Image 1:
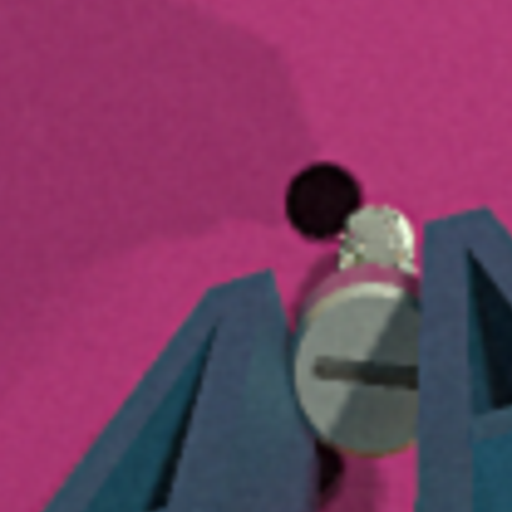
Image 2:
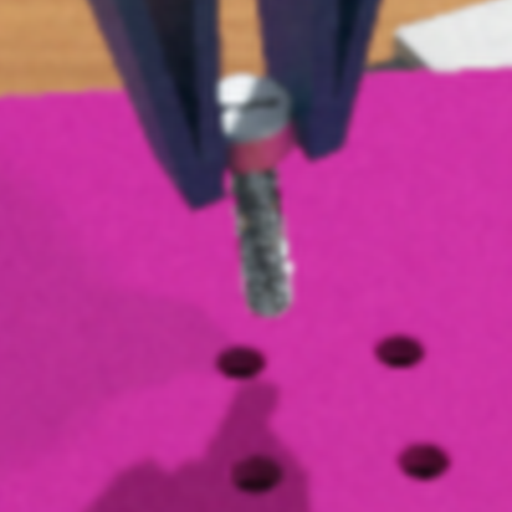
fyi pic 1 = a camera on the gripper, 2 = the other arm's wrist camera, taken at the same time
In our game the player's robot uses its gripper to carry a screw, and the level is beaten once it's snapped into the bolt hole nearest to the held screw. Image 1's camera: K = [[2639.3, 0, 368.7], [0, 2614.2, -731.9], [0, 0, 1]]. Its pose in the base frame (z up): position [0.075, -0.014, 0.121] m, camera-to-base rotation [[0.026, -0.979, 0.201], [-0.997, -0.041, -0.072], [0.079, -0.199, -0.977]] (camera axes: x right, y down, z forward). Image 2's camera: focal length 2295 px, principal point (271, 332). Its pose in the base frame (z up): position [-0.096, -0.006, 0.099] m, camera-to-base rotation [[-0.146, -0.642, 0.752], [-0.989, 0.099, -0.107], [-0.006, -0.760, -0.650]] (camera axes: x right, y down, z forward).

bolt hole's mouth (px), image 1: (323, 205)
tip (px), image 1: (376, 242)
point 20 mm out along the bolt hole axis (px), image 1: (349, 267)
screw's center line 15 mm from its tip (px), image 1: (373, 326)
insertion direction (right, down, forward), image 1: [-0.08, 0.20, 0.98]
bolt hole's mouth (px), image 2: (240, 361)
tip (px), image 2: (268, 302)
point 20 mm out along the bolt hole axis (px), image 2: (237, 176)
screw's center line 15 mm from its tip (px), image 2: (253, 172)
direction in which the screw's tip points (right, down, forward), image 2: [0.08, 0.68, 0.73]
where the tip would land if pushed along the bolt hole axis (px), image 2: (269, 365)
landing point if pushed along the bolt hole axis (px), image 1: (366, 221)
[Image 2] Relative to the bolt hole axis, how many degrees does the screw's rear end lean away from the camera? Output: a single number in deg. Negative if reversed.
-6.3
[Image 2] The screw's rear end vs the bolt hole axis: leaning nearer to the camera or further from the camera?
nearer
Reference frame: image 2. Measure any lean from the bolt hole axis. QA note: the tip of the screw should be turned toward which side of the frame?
Left
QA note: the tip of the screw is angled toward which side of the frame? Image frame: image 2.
Right
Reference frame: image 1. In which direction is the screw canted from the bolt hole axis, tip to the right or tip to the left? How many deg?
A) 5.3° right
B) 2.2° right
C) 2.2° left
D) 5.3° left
A
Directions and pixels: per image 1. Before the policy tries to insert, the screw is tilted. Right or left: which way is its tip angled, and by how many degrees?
Right, 5.3 degrees
